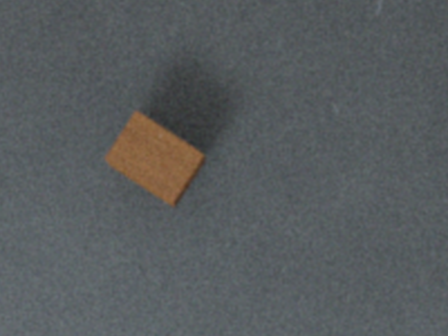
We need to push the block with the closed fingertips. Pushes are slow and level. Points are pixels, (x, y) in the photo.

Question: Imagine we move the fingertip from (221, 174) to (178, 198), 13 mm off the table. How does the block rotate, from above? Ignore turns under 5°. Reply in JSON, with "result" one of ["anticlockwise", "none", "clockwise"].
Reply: {"result": "clockwise"}
